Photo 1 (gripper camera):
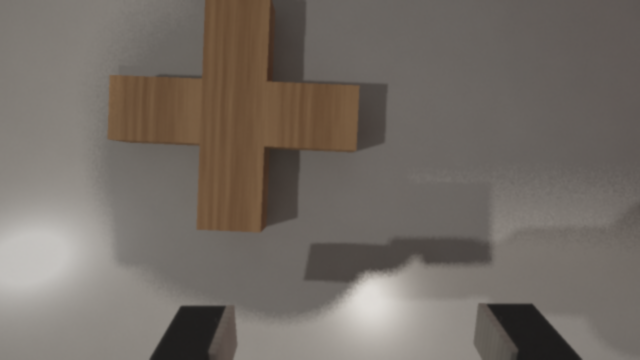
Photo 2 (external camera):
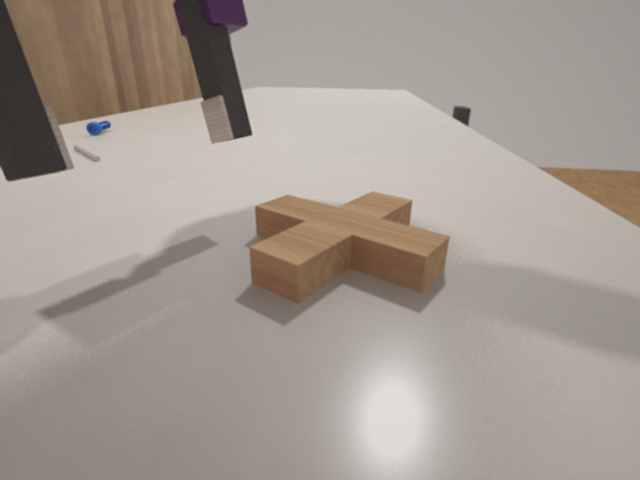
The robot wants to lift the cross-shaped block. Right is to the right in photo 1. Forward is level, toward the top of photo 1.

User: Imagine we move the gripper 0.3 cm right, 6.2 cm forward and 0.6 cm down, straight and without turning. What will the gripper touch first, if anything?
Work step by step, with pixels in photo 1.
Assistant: Path of the gripper's tip: [355, 324] to [362, 123]
Height above the table: 4.4 cm to 3.7 cm
Nothing is in the way.
Answer: Nothing

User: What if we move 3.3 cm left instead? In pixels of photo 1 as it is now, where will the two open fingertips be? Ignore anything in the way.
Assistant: [127, 324] and [365, 323]
